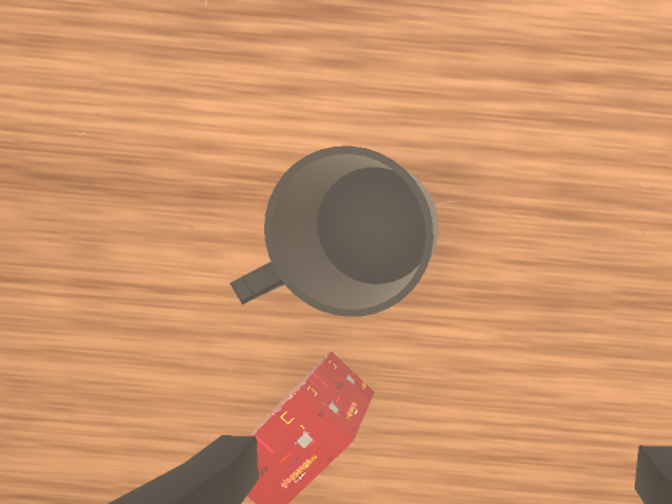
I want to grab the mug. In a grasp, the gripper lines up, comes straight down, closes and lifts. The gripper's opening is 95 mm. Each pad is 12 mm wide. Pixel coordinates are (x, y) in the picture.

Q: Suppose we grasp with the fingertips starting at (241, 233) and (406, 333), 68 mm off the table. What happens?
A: It's held firmly, and lifts cleanly.
